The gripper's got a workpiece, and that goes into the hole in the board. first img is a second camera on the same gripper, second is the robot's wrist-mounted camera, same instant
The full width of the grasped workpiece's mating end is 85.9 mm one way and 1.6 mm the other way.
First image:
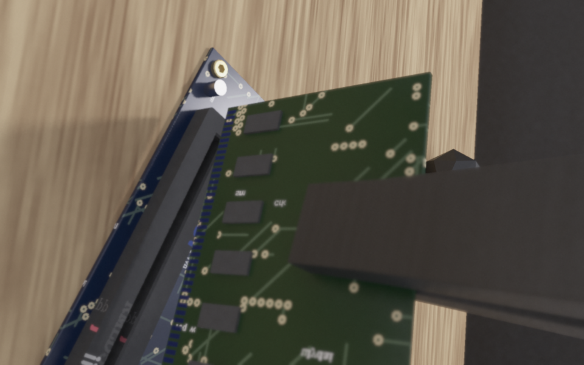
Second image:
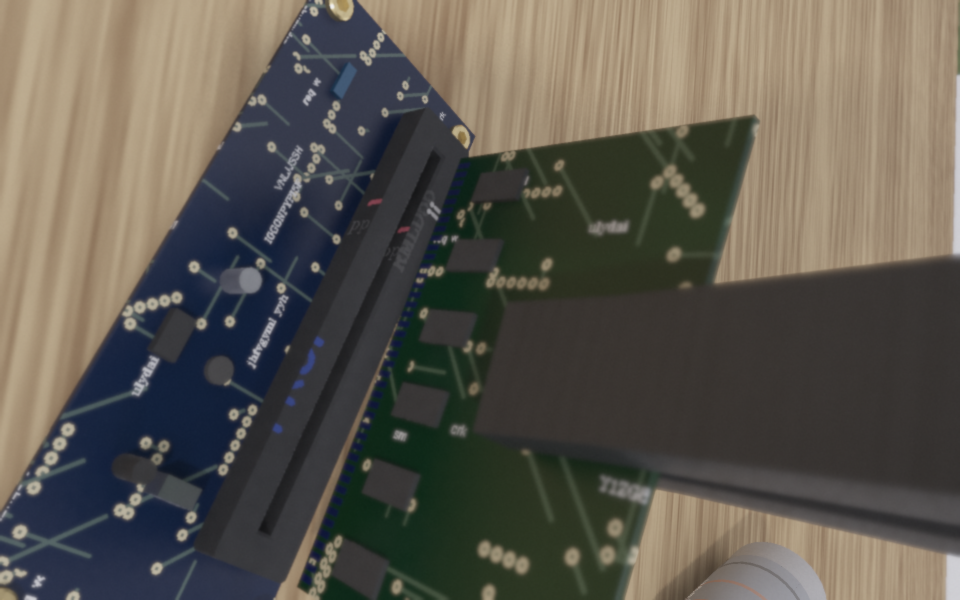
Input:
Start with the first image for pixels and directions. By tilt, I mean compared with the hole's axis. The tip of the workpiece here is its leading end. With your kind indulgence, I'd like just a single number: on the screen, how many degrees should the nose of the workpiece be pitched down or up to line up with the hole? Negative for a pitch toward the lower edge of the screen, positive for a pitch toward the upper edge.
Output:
+4.6°

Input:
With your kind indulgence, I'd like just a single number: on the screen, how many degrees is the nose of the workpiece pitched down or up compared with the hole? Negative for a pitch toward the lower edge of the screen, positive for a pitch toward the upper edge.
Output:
-4.6°

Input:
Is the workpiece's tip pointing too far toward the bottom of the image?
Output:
Yes

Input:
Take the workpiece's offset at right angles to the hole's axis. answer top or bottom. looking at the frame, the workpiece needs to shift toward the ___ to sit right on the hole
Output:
bottom

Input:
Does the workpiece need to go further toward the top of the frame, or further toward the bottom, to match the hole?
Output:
Further toward the bottom

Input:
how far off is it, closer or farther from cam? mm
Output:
farther, 2 mm

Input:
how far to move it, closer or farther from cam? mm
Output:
closer, 2 mm

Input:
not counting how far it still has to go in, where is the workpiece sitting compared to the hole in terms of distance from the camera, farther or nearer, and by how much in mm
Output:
farther, 2 mm

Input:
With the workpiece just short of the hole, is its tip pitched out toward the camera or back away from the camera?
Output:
Out toward the camera

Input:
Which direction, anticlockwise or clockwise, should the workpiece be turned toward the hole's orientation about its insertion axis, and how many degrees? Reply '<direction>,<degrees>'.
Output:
clockwise,7.7
